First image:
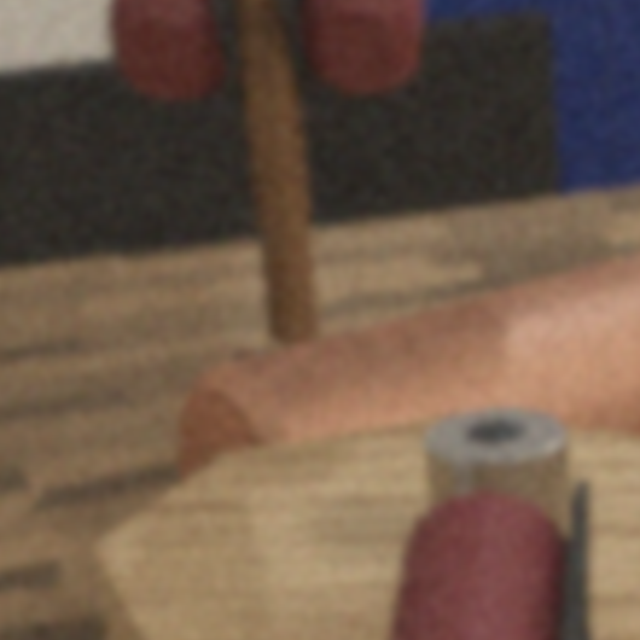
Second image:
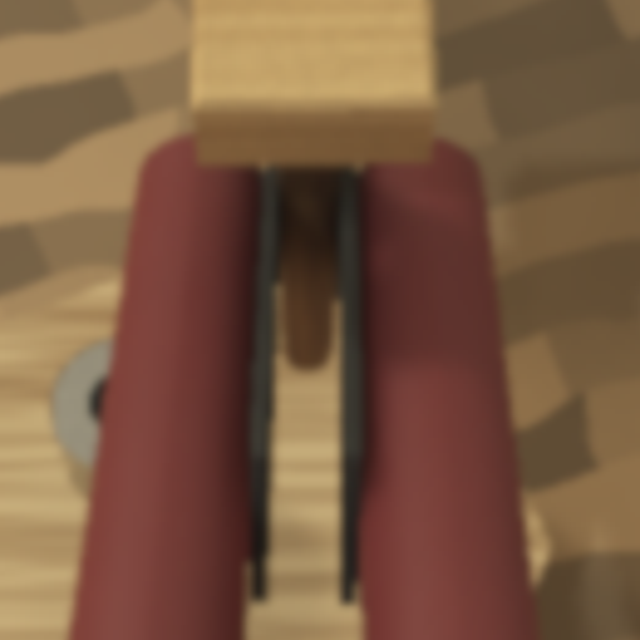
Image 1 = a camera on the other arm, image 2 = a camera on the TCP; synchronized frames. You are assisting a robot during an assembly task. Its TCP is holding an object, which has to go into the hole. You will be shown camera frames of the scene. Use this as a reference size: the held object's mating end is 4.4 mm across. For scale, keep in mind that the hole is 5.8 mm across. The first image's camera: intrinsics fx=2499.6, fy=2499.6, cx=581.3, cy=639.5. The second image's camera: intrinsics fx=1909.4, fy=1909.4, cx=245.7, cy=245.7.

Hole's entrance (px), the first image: (495, 431)
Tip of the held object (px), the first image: (294, 336)
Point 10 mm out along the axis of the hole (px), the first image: (488, 323)
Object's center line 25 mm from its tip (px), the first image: (265, 45)
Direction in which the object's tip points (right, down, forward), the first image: [0.05, 0.90, 0.44]
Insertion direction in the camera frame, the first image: [0.05, 0.90, 0.44]
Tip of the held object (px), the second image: (307, 348)
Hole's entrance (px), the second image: (120, 401)
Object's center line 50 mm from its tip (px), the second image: (312, 38)
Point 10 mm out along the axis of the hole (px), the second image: (110, 360)
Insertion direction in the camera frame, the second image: [0.02, 0.43, 0.90]
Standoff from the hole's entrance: 9.9 mm
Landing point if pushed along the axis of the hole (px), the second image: (307, 390)
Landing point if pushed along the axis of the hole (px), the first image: (305, 442)

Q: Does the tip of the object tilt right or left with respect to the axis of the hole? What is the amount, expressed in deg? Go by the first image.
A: 0°
